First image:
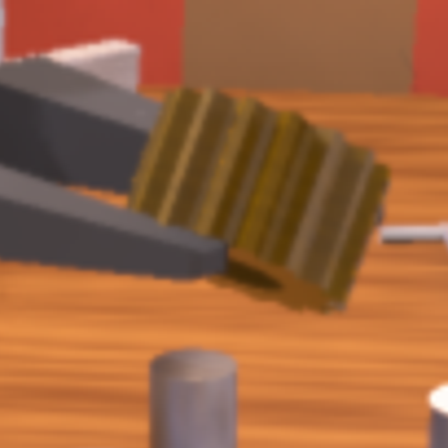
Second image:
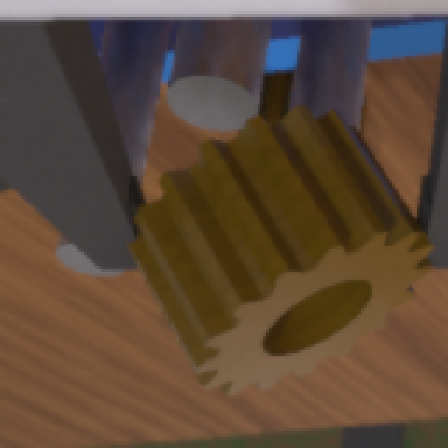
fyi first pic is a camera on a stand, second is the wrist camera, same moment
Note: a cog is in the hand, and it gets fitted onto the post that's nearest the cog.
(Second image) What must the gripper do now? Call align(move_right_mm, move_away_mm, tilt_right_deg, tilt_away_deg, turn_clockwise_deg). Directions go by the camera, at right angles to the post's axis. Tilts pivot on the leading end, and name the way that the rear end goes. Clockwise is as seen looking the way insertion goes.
align(-6.2, -0.8, -34, 7, 0)
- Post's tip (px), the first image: (193, 364)
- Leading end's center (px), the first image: (231, 269)
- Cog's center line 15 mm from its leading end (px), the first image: (268, 166)
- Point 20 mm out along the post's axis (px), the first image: (195, 223)
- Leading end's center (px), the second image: (245, 197)
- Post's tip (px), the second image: (212, 104)
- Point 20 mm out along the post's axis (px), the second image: (189, 239)
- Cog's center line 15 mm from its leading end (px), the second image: (301, 290)
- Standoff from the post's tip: 12.3 mm
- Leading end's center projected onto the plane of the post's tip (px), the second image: (258, 116)
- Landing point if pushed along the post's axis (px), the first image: (229, 354)

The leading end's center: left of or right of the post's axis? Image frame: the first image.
Right

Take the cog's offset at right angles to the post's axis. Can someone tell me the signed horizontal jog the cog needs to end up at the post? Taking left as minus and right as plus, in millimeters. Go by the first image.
-4.9 mm
